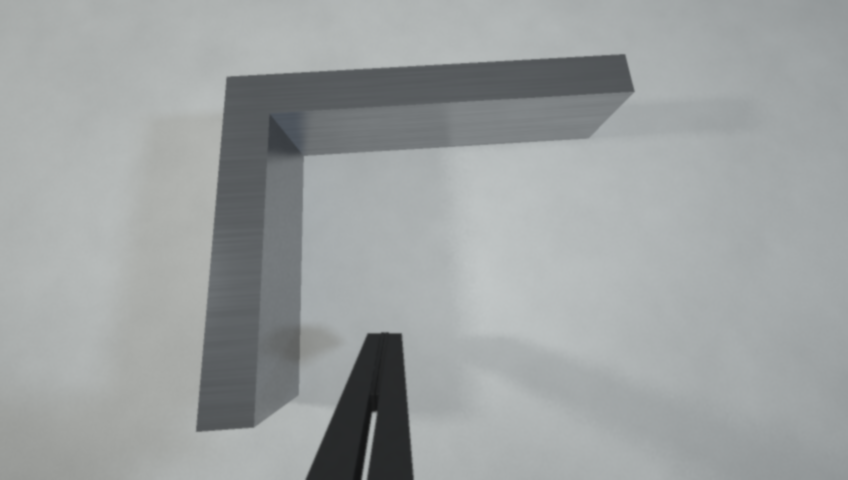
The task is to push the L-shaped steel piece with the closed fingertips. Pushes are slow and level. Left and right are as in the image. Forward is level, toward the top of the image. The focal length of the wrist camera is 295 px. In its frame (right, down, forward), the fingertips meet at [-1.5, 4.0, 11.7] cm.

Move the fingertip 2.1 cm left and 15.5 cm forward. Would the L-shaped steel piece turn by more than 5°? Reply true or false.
false

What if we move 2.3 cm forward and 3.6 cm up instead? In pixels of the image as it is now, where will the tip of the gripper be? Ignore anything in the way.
[372, 271]

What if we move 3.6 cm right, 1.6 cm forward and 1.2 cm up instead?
[479, 299]

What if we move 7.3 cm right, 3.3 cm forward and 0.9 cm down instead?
[552, 261]
